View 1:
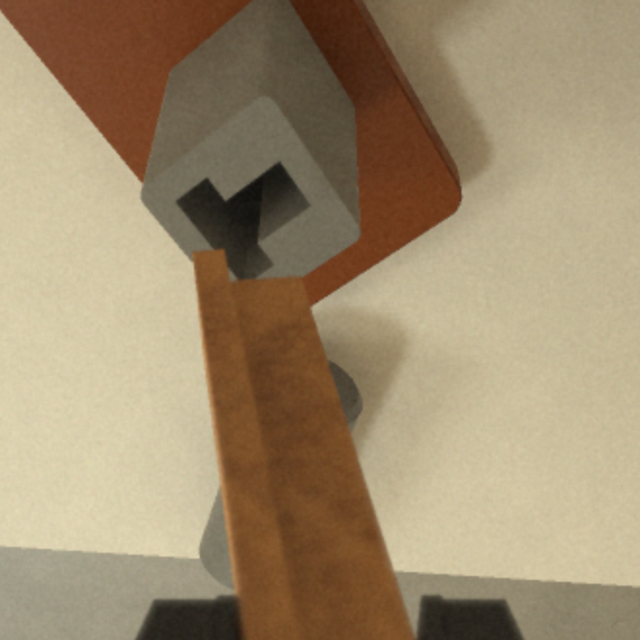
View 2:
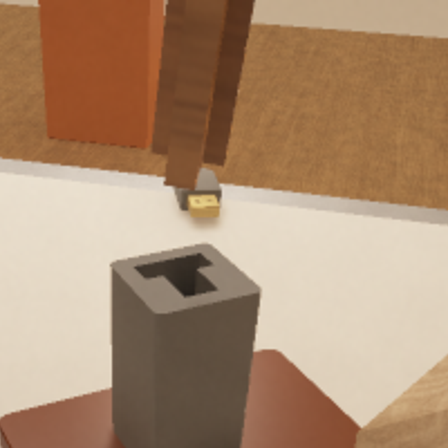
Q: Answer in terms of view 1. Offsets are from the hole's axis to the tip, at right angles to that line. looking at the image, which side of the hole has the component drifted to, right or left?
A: right

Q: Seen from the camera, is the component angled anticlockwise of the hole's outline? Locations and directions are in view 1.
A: No

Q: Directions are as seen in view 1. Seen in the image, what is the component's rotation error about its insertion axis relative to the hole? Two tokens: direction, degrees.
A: clockwise 35

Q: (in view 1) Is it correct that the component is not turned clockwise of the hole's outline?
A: No

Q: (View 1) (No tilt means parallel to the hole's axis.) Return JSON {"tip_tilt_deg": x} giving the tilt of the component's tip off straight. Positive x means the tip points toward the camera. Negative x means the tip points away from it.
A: {"tip_tilt_deg": -7}

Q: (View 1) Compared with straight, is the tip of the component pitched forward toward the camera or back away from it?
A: The tip is pitched back away from the camera.

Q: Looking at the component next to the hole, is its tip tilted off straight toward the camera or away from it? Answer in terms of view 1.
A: Its tip is tilted off away from the camera.

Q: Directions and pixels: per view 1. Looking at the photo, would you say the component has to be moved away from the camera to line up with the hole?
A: No

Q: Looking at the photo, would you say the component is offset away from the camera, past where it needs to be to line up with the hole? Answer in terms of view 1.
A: Yes

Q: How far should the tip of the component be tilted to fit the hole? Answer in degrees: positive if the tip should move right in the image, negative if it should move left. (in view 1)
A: +8°

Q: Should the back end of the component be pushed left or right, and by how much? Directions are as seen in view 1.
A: Left, 8°

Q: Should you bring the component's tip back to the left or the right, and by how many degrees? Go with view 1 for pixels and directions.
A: The right, 8°
